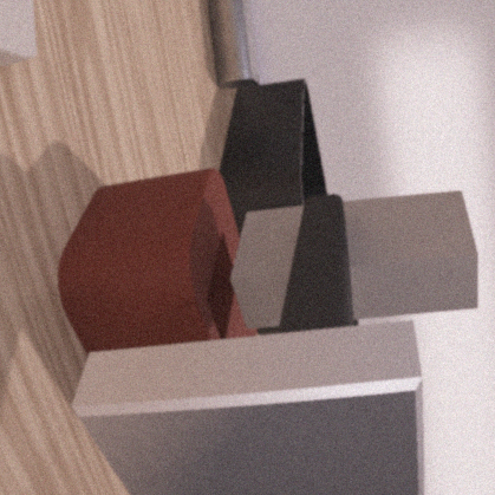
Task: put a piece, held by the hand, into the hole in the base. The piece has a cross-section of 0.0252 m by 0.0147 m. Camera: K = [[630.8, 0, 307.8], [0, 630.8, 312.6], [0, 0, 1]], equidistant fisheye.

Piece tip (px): [246, 268]
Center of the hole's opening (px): [223, 288]
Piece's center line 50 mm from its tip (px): [463, 247]
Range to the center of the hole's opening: 15.1 cm
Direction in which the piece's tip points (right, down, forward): [-0.98, 0.09, 0.16]
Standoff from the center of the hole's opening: 6.8 mm
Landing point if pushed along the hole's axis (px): [218, 271]

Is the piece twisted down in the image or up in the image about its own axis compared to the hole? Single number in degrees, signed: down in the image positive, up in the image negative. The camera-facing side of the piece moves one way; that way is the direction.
0

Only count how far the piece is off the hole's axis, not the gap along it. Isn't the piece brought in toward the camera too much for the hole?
Yes

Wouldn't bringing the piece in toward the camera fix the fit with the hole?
No

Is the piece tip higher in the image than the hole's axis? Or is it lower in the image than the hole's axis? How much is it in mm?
Higher, 4.0 mm

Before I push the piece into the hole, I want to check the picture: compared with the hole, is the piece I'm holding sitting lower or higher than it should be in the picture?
higher

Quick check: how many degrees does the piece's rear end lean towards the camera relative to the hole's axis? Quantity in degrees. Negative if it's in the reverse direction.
2

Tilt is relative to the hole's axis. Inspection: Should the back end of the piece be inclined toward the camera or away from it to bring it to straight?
The back end should be inclined 2° away from the camera.

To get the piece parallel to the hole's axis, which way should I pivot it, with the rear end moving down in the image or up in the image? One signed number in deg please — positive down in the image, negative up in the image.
-1
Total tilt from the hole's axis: 2°
